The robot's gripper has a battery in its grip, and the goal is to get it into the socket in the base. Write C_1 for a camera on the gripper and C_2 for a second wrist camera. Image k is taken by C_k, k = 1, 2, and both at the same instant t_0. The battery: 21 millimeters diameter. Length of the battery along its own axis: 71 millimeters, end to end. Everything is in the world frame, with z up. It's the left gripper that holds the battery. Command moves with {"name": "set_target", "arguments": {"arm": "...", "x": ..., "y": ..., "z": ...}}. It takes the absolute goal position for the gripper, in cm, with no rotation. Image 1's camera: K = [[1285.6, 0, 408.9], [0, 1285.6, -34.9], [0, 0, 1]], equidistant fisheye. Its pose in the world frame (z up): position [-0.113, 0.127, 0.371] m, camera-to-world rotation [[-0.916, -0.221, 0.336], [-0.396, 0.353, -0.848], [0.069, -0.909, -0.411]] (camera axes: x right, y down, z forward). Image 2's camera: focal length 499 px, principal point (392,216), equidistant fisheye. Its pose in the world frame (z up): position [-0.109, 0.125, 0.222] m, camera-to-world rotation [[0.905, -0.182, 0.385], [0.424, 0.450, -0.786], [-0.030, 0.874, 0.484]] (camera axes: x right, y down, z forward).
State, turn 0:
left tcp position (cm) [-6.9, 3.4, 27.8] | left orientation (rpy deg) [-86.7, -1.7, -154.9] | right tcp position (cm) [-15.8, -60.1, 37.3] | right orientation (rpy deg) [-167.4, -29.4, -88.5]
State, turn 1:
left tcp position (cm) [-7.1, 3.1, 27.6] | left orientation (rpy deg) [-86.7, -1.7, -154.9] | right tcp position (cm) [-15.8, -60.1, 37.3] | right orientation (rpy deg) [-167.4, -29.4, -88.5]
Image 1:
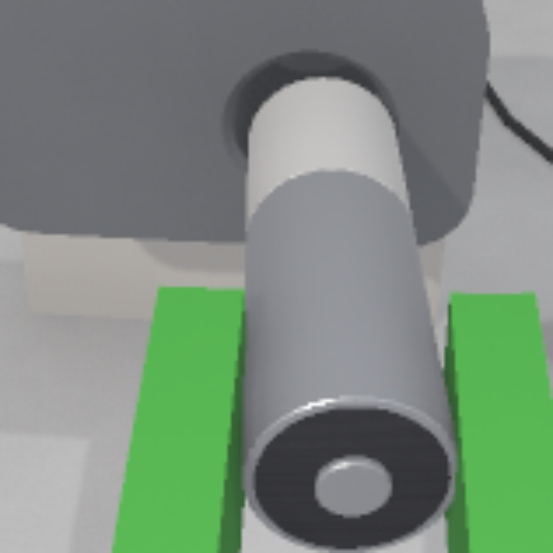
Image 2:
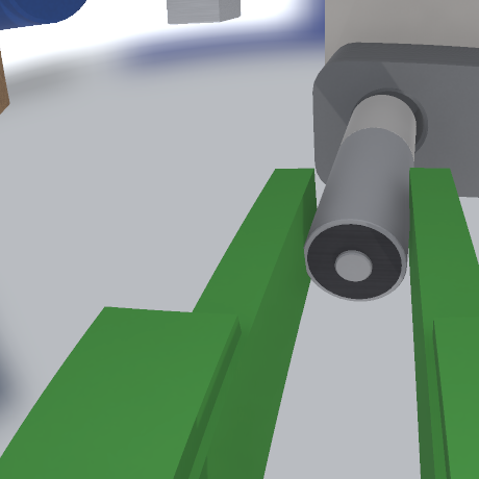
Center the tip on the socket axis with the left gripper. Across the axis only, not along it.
{"name": "set_target", "arguments": {"arm": "left", "x": -6.9, "y": 3.2, "z": 27.7}}
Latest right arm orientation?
[-167.4, -29.4, -88.5]
